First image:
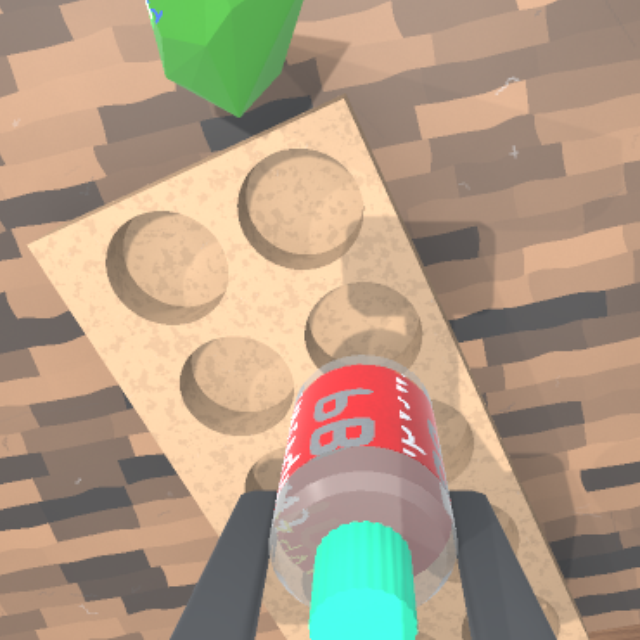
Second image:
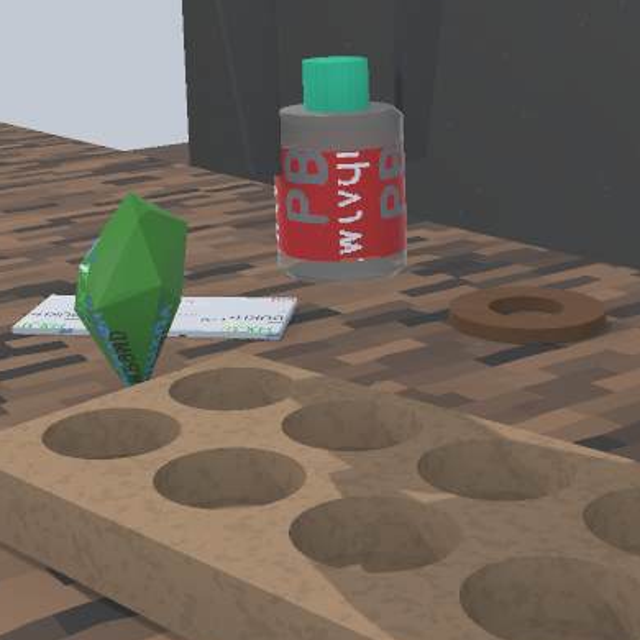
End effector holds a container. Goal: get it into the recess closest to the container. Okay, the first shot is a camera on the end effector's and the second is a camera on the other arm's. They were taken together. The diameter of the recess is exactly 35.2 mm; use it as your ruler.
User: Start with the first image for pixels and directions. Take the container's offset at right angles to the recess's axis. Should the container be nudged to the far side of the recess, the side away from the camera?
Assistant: Yes
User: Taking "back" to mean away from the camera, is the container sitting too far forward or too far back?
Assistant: too far forward
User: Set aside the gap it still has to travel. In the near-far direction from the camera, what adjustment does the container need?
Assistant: Move it farther from the camera.
